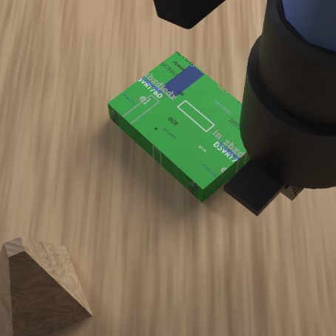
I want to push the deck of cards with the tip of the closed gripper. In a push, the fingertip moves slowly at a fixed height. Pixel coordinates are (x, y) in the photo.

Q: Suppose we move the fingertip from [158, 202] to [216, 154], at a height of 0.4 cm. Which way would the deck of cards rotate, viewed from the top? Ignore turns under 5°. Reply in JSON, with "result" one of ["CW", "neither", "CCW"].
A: {"result": "CCW"}
